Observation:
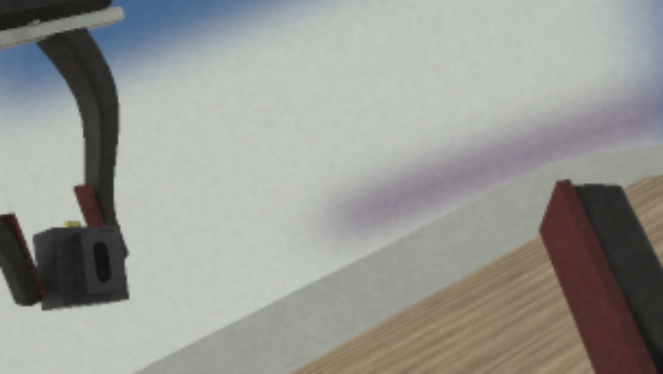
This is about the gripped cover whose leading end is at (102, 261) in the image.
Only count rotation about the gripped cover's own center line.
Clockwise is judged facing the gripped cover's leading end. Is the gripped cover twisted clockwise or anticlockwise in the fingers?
Clockwise
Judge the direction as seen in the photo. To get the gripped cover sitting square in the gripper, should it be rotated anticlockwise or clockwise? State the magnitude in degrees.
Anticlockwise, 19°
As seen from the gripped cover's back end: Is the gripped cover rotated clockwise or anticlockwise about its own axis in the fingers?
Anticlockwise
